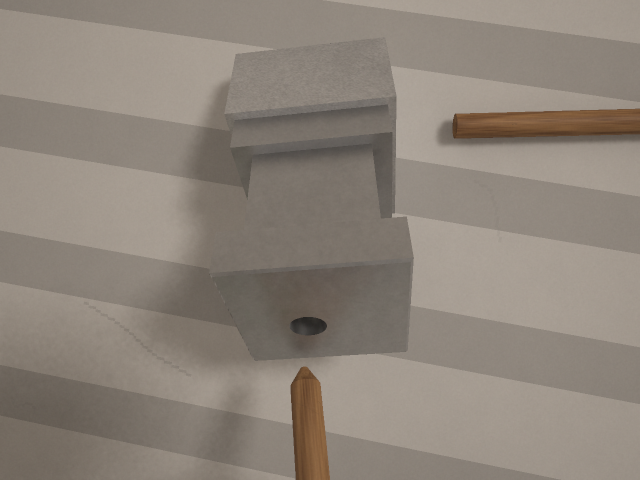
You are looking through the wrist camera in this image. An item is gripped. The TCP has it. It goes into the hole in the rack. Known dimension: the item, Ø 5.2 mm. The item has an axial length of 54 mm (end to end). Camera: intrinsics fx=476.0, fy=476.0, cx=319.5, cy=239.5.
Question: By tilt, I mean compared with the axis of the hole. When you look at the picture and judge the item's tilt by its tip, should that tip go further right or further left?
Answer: The tip should go further right.
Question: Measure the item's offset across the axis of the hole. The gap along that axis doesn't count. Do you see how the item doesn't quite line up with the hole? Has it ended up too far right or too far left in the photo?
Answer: It's ended up too far left.
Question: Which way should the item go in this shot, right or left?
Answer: It should go right.
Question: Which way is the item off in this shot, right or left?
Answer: It's off to the left.
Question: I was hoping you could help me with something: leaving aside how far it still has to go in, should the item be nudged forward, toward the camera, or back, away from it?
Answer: forward
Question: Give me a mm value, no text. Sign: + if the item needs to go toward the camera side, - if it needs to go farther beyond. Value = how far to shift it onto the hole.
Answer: 12
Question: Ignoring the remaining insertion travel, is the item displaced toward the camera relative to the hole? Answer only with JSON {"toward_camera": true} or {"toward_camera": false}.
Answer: {"toward_camera": false}
